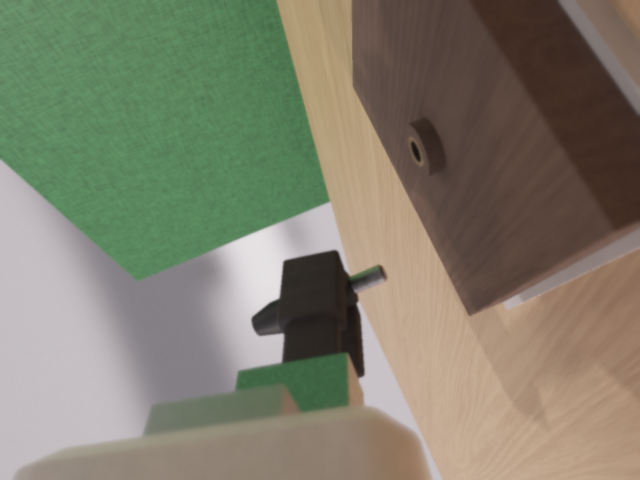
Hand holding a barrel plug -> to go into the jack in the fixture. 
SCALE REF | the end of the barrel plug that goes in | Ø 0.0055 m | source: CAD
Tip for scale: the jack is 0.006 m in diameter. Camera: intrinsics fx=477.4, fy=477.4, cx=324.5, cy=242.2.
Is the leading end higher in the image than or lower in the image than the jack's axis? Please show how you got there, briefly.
Leading end at x=384, y=271, jack at x=415, y=151
Gap along the axis ≈ 17.4 mm
Pushed straight in, it lands at x=439, y=248
Its miss has a component of 98.4 px down in the image
Scale that way ≈ 3.62 px/mm
Offset = 98.4 / 3.62 = 27.2 mm
Final answer: lower

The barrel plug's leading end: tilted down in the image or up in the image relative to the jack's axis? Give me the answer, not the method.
up

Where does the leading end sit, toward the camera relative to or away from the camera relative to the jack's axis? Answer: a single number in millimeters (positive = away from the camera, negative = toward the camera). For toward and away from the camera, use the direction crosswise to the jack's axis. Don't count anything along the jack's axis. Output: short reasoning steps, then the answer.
Leading end at x=384, y=271, jack at x=415, y=151
Gap along the axis ≈ 17.4 mm
Pushed straight in, it lands at x=439, y=248
Its miss has a component of 15.5 px away from the camera
Scale that way ≈ 1.02 px/mm
Offset = 15.5 / 1.02 = 15.2 mm
Final answer: +15.2

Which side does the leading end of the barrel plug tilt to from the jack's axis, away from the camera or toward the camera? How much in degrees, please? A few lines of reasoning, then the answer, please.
If it were straight, the barrel plug would be seen about 82° from end-on
It's seen about 98° from end-on
Its back end leans 98 - 82 = 16° away from the camera, so its leading end points toward the camera
Final answer: toward, 16 deg

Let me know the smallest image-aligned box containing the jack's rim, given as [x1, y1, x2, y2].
[410, 140, 421, 162]

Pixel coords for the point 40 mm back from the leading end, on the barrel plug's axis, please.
x=266, y=321

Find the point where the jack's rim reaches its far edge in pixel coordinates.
x=413, y=153

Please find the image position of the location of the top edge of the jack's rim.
x=411, y=140

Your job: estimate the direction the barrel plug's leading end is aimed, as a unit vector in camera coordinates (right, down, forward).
[0.88, -0.40, -0.23]

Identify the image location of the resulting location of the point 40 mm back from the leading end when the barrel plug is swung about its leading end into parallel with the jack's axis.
x=256, y=325

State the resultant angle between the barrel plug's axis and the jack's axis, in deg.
17 deg
